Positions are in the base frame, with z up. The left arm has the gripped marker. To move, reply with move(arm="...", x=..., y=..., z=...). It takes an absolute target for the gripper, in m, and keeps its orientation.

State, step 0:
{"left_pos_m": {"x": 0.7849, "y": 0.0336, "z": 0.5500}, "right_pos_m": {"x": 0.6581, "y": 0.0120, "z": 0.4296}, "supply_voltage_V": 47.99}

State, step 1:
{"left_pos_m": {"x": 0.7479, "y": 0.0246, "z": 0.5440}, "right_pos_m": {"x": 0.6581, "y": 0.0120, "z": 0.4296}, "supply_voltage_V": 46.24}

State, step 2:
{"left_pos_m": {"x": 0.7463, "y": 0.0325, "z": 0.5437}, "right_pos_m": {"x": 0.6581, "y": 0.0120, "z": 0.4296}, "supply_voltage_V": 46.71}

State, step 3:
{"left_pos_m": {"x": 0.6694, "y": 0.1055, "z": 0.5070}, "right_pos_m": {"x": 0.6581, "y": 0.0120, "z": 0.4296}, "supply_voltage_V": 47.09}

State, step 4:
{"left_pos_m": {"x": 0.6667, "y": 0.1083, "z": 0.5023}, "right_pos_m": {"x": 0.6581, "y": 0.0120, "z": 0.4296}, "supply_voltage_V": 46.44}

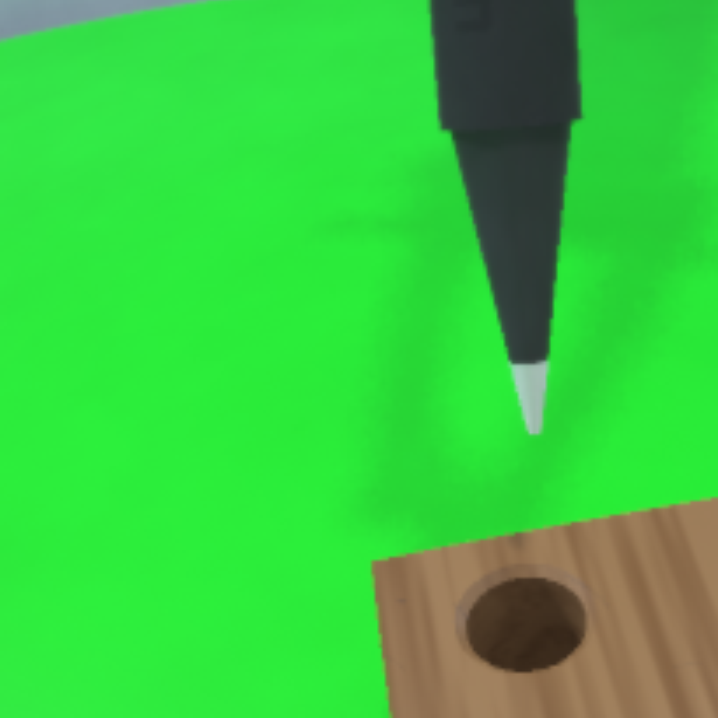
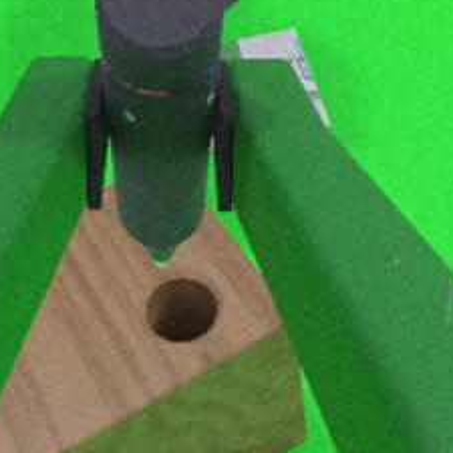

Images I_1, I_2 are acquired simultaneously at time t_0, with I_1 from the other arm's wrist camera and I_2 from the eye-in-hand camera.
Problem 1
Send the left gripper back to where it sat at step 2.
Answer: move(arm="left", x=0.7463, y=0.0325, z=0.5437)
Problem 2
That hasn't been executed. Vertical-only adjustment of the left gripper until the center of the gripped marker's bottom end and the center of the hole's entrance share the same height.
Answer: move(arm="left", x=0.6667, y=0.1083, z=0.4769)
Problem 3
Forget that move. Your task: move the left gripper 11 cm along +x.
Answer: move(arm="left", x=0.7767, y=0.1083, z=0.5023)
